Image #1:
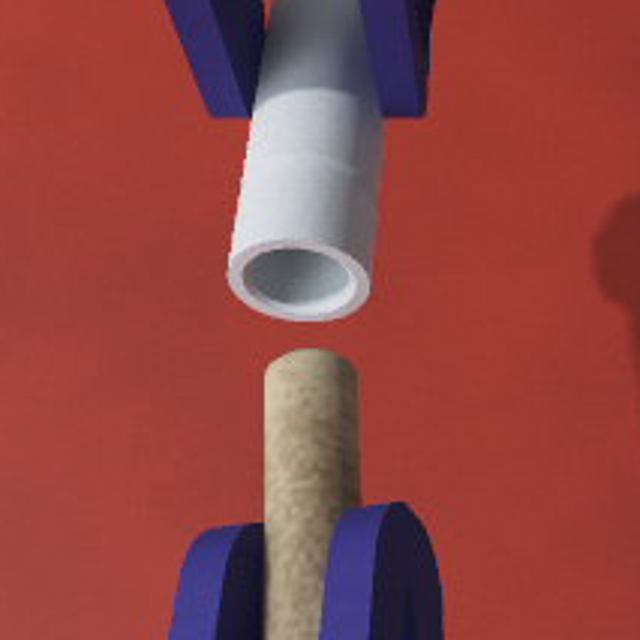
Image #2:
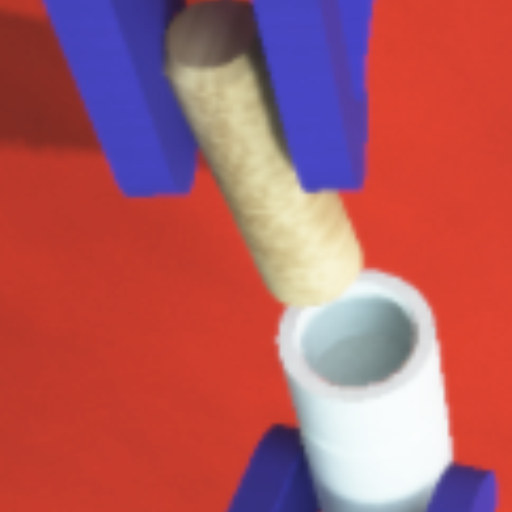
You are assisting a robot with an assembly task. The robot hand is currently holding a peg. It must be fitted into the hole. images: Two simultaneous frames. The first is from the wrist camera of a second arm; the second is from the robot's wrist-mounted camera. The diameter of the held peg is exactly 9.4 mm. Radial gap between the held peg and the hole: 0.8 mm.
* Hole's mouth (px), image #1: [299, 282]
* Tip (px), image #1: [311, 368]
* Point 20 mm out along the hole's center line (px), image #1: [278, 444]
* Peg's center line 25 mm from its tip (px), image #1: [314, 588]
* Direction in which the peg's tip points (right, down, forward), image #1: [-0.11, -0.80, 0.59]
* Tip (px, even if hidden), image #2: [315, 271]
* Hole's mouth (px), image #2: [356, 335]
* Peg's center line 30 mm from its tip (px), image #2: [225, 67]
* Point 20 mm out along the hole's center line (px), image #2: [333, 218]
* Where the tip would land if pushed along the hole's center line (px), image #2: [329, 336]
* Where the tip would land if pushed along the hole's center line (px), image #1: [321, 278]
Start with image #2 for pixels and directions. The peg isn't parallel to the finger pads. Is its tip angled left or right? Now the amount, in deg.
Right, 6 degrees
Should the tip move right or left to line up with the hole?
Right
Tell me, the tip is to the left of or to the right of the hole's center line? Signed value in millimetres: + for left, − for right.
+2.6
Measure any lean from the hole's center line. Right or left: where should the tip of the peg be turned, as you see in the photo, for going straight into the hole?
left
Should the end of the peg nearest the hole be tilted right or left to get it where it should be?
left
